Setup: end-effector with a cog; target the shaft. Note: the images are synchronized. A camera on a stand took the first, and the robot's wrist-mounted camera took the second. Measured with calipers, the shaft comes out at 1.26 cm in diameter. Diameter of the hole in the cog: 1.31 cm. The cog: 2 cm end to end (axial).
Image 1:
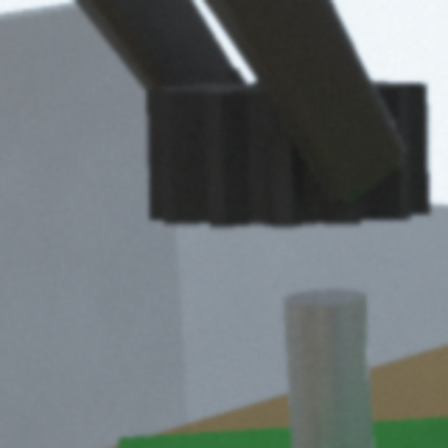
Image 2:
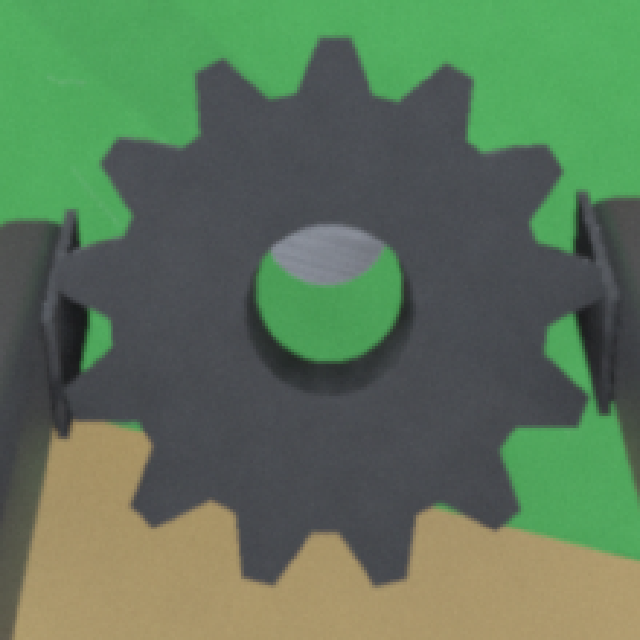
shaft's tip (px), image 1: (324, 297)
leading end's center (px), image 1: (289, 216)
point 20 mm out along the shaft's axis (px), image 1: (318, 167)
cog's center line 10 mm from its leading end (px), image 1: (288, 150)
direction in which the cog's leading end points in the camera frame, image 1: [0.03, 1.00, 0.08]
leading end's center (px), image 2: (329, 287)
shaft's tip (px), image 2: (327, 221)
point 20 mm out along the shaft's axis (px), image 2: (344, 244)
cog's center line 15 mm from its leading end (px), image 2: (329, 304)
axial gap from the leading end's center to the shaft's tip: 12.9 mm
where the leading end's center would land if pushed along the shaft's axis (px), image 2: (319, 269)
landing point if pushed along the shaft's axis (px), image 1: (294, 299)
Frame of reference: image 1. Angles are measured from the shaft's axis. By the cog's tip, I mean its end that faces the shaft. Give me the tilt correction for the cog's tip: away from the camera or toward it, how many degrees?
Away from the camera, 5.1°
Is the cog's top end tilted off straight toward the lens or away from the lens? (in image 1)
Away from the lens, 5.1 degrees.
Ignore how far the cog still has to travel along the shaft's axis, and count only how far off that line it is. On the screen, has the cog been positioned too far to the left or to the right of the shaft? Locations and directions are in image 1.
It has been positioned too far to the left.
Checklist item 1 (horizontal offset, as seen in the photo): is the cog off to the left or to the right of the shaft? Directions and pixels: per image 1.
Left
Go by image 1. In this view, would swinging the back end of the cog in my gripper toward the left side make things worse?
No
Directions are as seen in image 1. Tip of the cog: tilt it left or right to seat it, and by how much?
Right by 1.6°
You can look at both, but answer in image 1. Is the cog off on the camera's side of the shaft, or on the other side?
the camera's side
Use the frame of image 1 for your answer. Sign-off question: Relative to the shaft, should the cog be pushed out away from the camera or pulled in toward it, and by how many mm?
Out away from the camera, 0.9 mm
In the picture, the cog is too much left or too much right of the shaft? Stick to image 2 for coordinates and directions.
Too much left
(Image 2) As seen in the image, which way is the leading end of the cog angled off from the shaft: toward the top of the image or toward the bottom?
bottom
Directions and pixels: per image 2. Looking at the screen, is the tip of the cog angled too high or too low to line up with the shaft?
Too low
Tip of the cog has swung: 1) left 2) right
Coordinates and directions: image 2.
2
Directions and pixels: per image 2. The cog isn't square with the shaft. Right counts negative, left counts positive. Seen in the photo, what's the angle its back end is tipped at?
4.2°
